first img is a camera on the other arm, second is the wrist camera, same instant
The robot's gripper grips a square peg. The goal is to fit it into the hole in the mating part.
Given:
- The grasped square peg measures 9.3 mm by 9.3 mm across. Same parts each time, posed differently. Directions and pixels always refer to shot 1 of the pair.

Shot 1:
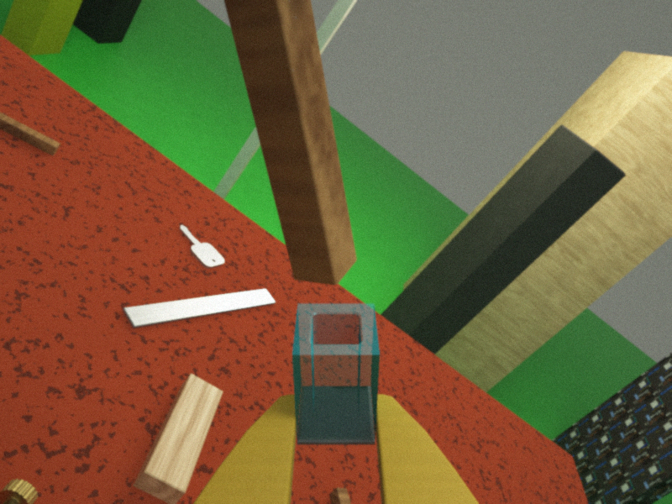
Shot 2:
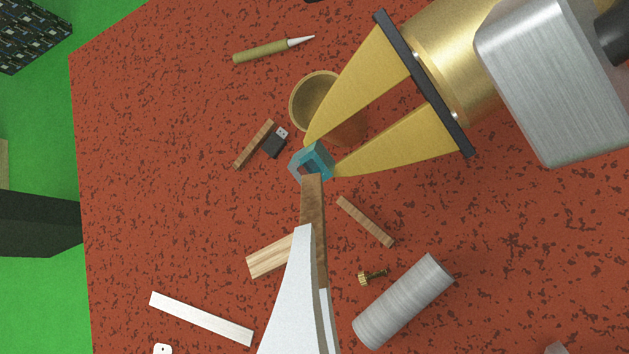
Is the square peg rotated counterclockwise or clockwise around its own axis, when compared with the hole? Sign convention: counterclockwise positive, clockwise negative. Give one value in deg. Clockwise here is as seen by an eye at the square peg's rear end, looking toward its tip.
-27
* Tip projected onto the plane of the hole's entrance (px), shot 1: [326, 334]
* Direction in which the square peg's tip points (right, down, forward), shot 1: [0.17, 0.86, 0.49]

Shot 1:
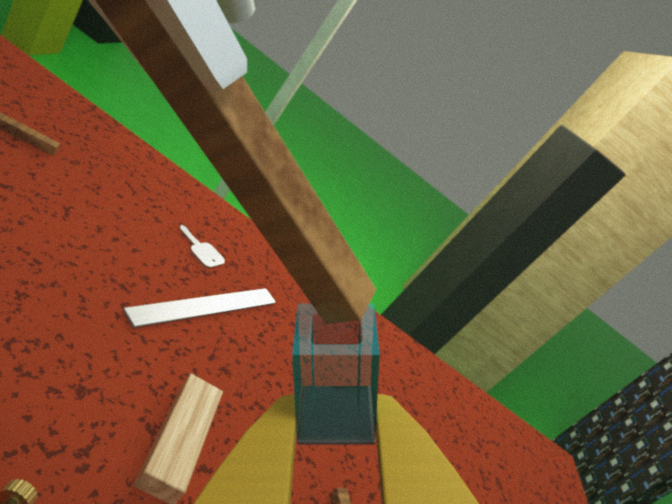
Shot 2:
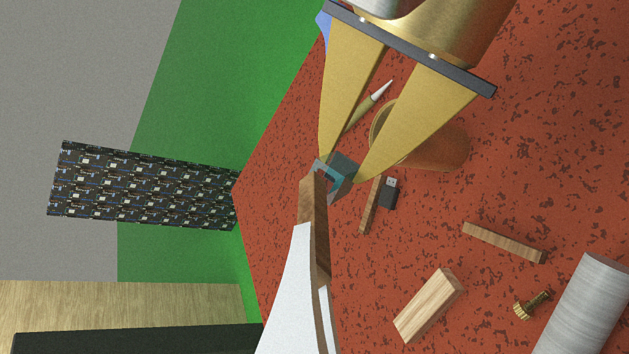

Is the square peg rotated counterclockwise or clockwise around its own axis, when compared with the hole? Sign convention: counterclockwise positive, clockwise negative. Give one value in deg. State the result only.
-26
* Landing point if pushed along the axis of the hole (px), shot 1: [350, 325]
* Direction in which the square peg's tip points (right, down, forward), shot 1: [0.49, 0.76, 0.42]

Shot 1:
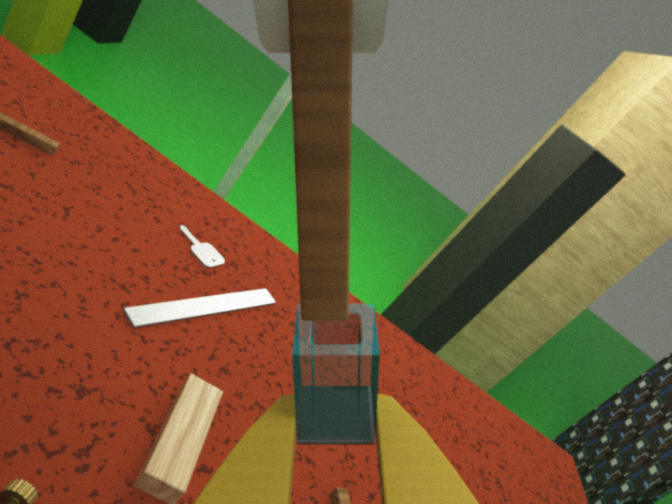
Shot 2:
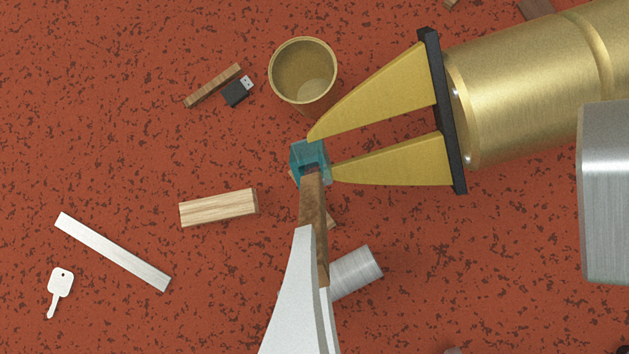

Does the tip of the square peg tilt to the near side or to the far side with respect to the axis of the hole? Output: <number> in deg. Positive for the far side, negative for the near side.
0

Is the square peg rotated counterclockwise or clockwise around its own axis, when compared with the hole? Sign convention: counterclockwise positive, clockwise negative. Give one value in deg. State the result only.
0
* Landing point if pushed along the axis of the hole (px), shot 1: [325, 327]
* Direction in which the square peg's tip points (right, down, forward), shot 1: [0.00, 0.87, 0.49]

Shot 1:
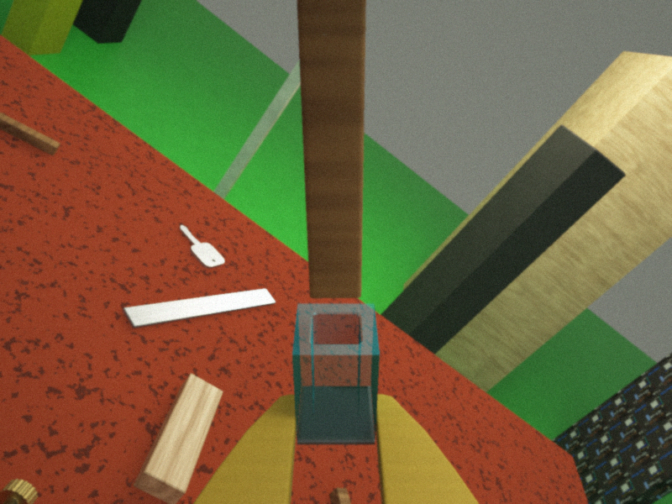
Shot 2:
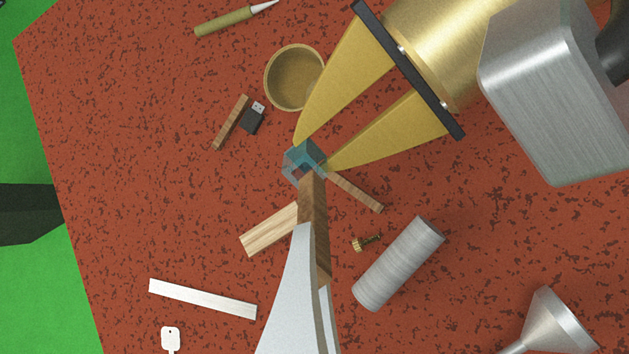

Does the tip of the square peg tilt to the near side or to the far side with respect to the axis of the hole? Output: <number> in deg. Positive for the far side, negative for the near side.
0

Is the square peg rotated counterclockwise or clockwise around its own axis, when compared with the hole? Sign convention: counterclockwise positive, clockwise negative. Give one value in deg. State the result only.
0
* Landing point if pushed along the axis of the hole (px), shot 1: [335, 342]
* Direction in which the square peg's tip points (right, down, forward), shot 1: [0.01, 0.87, 0.49]

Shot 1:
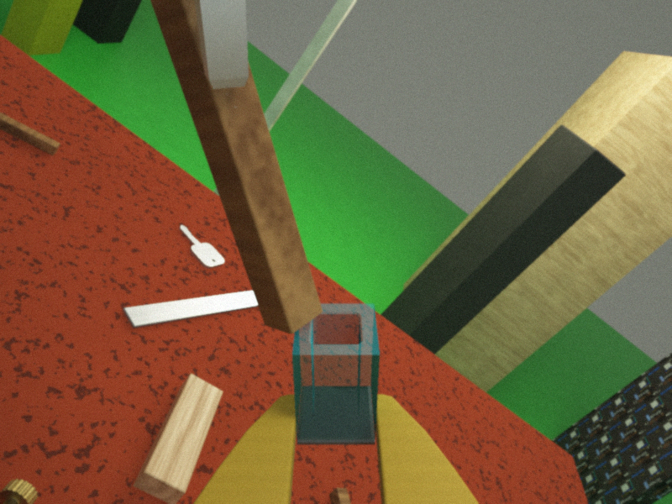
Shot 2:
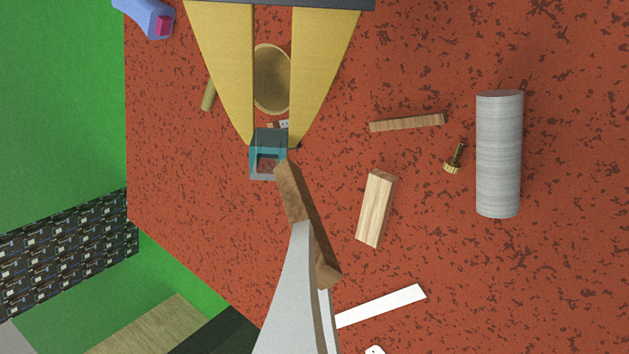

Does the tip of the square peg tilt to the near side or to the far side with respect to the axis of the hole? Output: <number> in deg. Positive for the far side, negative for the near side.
-8
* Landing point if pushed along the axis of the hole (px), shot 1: [293, 324]
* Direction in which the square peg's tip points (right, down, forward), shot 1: [0.24, 0.89, 0.38]

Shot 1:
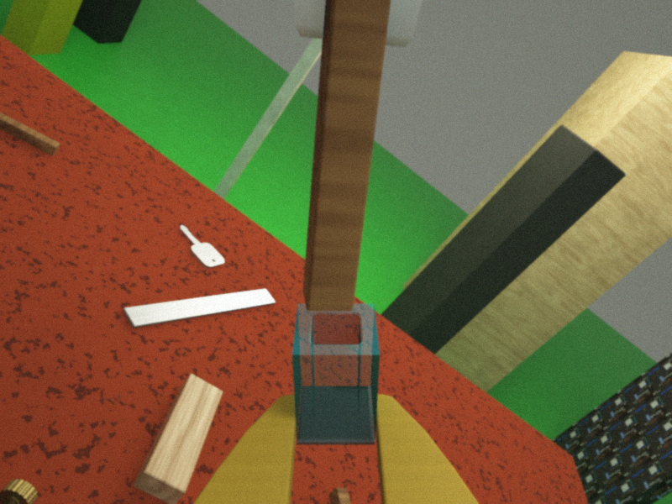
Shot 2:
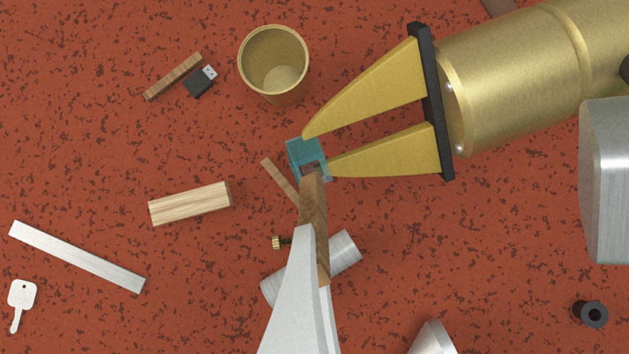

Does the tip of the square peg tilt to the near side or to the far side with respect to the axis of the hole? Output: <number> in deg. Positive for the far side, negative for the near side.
-7

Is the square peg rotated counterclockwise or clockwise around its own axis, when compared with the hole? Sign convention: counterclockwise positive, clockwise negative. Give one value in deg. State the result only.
8
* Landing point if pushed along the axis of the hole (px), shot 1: [327, 324]
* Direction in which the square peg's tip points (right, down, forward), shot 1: [-0.09, 0.92, 0.39]
